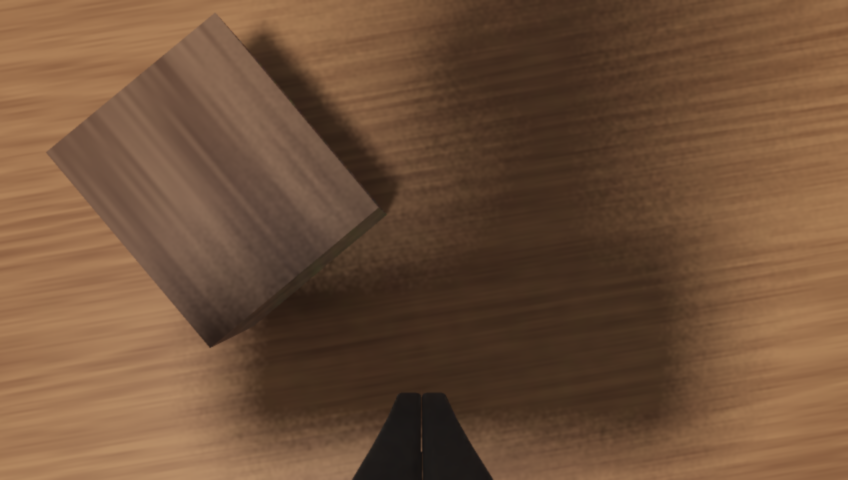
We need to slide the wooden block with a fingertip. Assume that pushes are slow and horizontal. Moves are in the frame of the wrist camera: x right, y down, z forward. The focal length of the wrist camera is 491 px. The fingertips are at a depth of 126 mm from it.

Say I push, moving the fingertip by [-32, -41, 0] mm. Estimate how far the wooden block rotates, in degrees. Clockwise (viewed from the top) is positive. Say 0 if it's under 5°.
0

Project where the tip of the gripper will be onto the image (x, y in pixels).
[296, 239]
